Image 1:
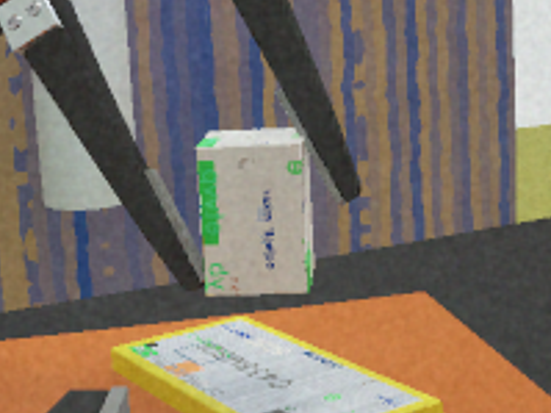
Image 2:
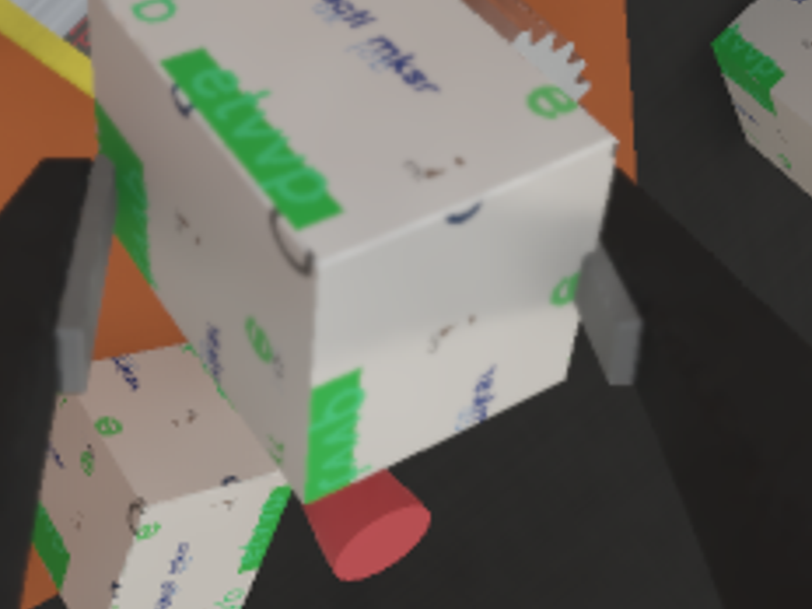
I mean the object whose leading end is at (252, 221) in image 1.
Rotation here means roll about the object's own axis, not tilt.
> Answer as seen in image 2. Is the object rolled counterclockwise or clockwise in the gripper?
Counterclockwise
